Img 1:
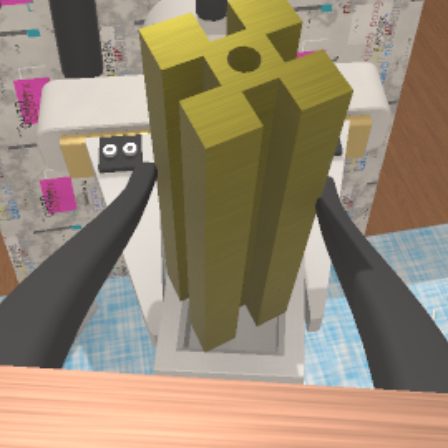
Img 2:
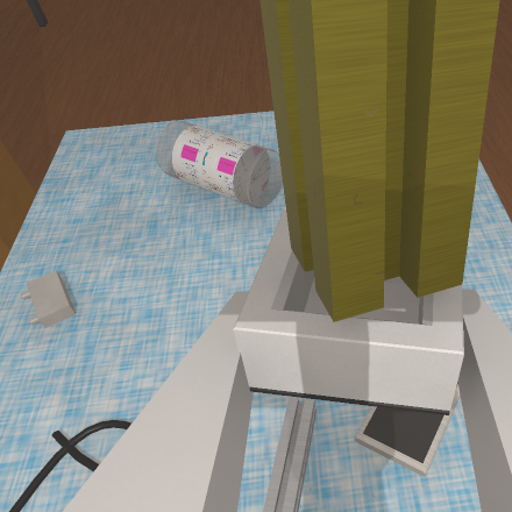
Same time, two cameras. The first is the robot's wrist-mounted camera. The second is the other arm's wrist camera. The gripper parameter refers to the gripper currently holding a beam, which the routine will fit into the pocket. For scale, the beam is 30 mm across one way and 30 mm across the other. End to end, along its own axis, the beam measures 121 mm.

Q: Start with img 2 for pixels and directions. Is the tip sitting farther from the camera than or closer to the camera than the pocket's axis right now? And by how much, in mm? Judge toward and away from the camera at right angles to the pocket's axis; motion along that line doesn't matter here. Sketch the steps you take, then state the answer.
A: Img 2: tip at (371, 265), pocket at (360, 263)
Img 1: tip at (226, 292), pocket at (233, 302)
Let g be the gap along the axis, d the offset away from img 2's camera, and s the offset to the right in img 2
s ≈ 2.6 mm
In img 2 it looks -0.3 mm out along the axis: 0.75 g + 0.66 d - 0.01 s = -0.3
In img 1 it looks 3.4 mm out along the axis: 0.44 g - 0.9 d - 0.04 s = 3.4
Solving: g = 2.1 mm, d = -2.8 mm
So: closer, 2.8 mm
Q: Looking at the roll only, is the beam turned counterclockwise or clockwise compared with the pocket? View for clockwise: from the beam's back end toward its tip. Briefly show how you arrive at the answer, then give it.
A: Across its tip, its midline runs from (310, 281) to (428, 250)
Matched to the pocket, that would run from (308, 261) to (436, 269)
So it's rolled about 30° counterclockwise
So: counterclockwise
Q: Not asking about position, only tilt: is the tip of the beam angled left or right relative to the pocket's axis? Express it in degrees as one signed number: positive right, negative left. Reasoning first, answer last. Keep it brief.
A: Tip at (371, 265)
50 mm back along its center line: (369, 25)
If it were straight, that would be at (378, 33)
The difference has a component of 9.3 px left
At about 6.01 px/mm, that's 9.3 / 6.01 = 1.5 mm
Its back end leans asin(1.5 / 50) = 2° that way, so its tip points right
So: 2
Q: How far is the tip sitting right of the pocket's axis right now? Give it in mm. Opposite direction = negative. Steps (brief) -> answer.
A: Tip at (371, 265), pocket at (360, 263)
Gap along the axis ≈ 2.1 mm
Pushed straight in, it lands at (371, 272)
Its miss has a component of 10.8 px right
Scale that way ≈ 4.21 px/mm
Offset = 10.8 / 4.21 = 2.6 mm
So: 2.6
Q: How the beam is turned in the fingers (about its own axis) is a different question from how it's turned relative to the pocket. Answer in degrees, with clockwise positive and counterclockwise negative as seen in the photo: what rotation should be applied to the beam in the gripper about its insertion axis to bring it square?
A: +30°
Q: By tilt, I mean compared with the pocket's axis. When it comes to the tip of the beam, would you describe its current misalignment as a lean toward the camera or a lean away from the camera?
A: Toward
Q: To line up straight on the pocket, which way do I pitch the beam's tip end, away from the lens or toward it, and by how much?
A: Away from the lens, 6°
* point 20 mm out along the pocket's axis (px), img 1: (234, 274)
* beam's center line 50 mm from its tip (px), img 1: (231, 227)
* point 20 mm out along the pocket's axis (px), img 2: (361, 192)
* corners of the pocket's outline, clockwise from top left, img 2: (310, 220), (427, 230), (423, 317), (281, 303)
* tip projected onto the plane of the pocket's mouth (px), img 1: (226, 295)
